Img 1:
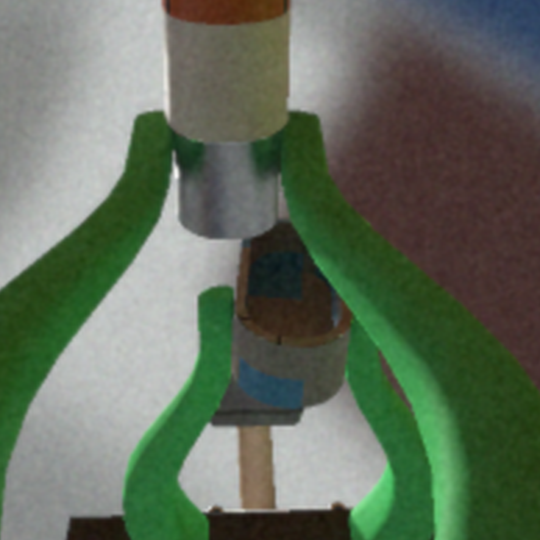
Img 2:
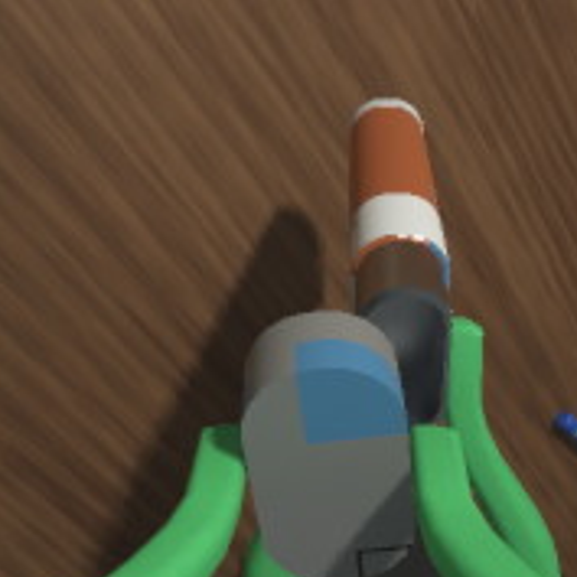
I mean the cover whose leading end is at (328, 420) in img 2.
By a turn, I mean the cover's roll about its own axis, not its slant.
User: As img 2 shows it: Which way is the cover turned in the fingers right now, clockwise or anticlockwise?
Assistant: Anticlockwise
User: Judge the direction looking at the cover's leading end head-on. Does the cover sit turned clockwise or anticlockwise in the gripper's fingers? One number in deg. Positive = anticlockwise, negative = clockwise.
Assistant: -6
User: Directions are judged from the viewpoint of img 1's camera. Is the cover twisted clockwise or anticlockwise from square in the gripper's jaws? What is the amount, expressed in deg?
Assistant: 6° clockwise
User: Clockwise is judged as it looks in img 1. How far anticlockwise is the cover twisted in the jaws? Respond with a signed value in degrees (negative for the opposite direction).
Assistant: -6
